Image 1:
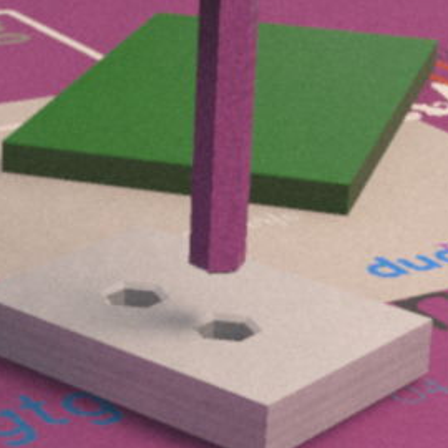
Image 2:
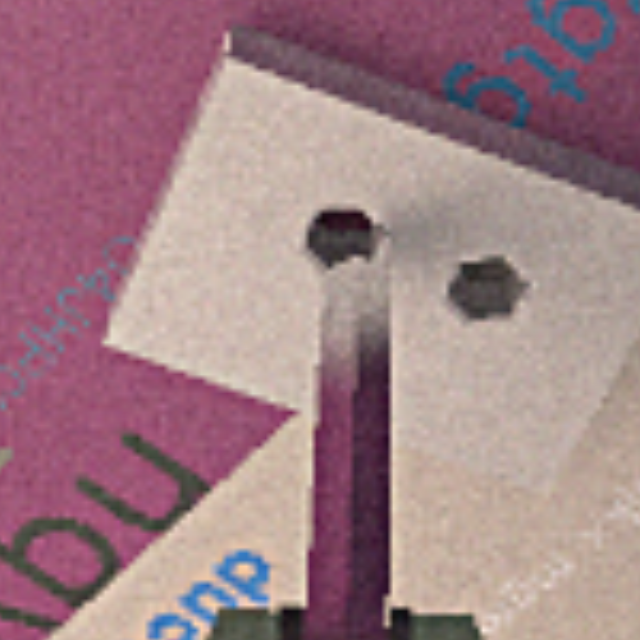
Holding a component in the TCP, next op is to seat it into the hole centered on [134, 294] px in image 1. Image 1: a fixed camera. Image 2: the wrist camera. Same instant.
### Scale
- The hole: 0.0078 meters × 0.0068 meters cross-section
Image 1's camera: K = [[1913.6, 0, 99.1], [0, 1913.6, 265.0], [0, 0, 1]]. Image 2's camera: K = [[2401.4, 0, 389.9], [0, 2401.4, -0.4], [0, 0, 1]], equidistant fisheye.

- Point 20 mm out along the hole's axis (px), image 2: (494, 414)
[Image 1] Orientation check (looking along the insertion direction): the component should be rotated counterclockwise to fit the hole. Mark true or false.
False
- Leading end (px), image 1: (216, 265)
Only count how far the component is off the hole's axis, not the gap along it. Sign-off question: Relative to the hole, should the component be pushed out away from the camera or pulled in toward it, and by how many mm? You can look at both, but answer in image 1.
Out away from the camera, 9.3 mm
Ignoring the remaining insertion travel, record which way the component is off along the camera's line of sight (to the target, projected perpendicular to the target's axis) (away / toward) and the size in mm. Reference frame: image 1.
Toward, 9.3 mm
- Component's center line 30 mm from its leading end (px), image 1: (227, 29)
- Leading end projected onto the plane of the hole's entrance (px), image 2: (358, 239)
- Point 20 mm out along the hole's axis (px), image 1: (138, 148)
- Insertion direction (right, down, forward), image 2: [0.01, -0.44, 0.90]
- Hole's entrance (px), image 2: (487, 293)
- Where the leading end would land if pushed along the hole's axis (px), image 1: (214, 326)
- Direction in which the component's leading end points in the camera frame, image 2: [0.01, -0.44, 0.90]
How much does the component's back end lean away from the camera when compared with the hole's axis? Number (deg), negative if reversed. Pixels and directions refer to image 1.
0.0
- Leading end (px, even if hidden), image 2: (357, 286)
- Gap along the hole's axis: 8.2 mm
